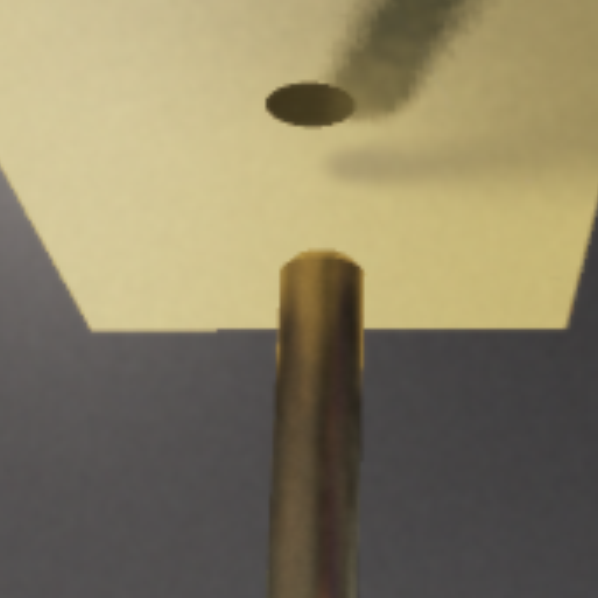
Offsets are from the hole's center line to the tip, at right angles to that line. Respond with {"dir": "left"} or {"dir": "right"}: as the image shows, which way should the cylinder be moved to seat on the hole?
{"dir": "left"}
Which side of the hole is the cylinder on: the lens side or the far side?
the far side
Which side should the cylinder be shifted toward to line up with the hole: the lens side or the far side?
the lens side
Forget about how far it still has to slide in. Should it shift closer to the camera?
Yes
